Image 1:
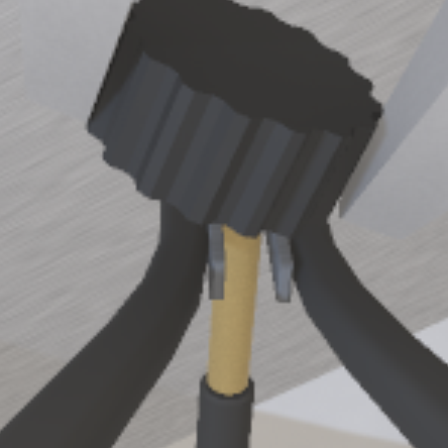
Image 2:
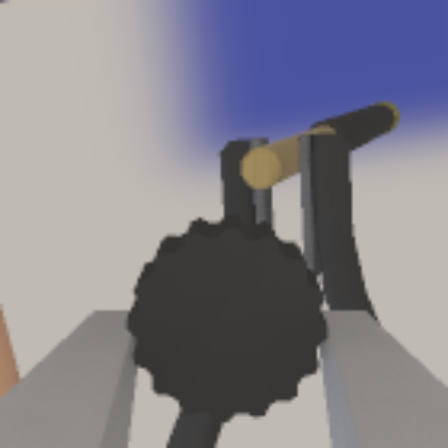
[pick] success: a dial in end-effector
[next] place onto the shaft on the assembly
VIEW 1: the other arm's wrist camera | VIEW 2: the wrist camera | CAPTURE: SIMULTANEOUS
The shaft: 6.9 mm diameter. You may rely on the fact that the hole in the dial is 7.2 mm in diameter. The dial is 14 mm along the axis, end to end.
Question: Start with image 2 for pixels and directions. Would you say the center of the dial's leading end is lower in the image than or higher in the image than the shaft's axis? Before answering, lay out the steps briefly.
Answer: Leading end at [227, 306], shaft at [259, 169]
Gap along the axis ≈ 5.1 mm
Pushed straight on, it lands at [236, 298]
Its miss has a component of 130.7 px toward the bottom of the picture
Scale that way ≈ 5.72 px/mm
Offset = 130.7 / 5.72 = 22.8 mm
So: lower
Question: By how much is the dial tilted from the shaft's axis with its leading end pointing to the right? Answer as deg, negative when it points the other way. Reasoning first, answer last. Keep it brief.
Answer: Leading end at [227, 306]
10 mm back along its center line: [227, 322]
If it were straight, that would be at [208, 322]
The difference has a component of 18.4 px to the right
At about 5.87 px/mm, that's 18.4 / 5.87 = 3.1 mm
Its tail end leans asin(3.1 / 10) = 18° that way, so its leading end points to the left
So: -18
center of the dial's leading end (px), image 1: [211, 152]
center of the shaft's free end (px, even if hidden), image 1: [249, 108]
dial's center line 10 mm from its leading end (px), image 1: [243, 83]
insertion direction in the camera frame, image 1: [-0.04, 0.90, 0.44]
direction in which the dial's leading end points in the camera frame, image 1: [-0.35, 0.83, 0.43]
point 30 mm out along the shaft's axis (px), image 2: [197, 194]
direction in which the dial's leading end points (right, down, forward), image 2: [0.00, -0.31, 0.95]
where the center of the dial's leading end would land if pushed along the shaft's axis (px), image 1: [209, 189]
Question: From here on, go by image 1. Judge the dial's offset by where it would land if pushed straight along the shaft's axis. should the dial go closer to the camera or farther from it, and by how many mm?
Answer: farther from the camera, 22.8 mm
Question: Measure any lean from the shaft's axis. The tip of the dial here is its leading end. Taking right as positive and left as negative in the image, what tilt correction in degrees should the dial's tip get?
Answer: 18°
